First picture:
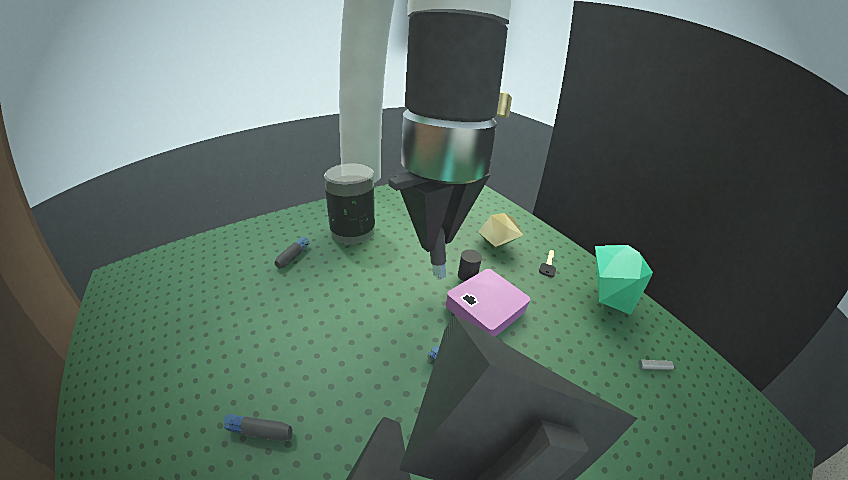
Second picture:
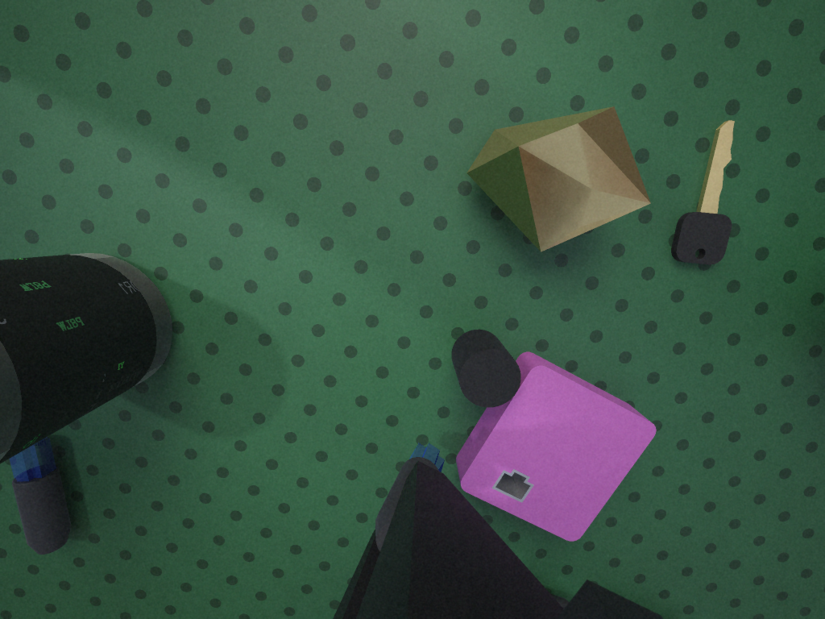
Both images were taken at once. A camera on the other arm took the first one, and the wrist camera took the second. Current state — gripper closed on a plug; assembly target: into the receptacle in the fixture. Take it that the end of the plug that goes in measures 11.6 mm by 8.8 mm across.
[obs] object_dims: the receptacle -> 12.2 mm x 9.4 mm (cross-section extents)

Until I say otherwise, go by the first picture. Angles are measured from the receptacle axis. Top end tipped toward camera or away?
away
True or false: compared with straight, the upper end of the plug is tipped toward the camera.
False
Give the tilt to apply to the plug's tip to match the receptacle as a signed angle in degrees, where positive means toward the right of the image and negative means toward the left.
-10°
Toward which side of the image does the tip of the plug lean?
Right
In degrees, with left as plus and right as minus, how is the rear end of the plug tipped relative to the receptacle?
+10°
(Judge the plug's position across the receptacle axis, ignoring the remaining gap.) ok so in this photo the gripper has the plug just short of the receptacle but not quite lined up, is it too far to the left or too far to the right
too far to the left
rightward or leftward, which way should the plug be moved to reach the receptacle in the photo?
rightward
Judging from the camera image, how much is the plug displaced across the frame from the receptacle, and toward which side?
31.1 mm toward the left
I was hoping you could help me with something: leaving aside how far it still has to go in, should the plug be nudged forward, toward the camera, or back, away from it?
forward
